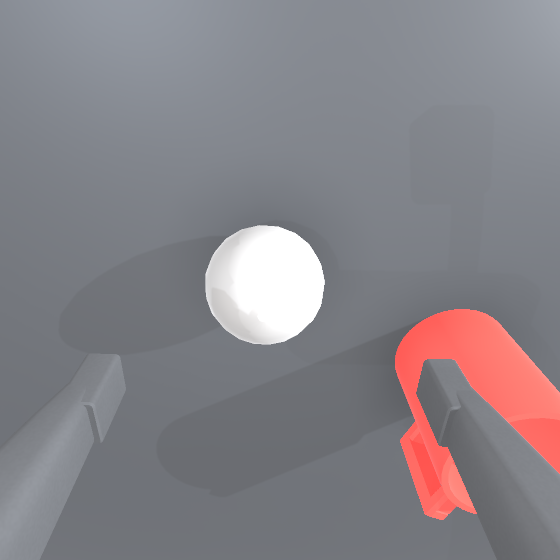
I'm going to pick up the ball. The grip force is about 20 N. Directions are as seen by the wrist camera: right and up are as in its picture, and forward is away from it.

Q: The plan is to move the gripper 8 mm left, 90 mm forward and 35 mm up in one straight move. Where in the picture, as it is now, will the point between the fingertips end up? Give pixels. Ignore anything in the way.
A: (259, 269)

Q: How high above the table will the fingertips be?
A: 27 mm

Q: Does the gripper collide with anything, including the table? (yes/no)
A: no

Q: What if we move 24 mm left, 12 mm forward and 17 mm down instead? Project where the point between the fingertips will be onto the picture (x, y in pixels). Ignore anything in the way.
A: (202, 417)

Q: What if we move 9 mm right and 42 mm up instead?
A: (303, 235)

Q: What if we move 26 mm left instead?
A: (188, 374)

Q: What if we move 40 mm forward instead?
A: (274, 352)
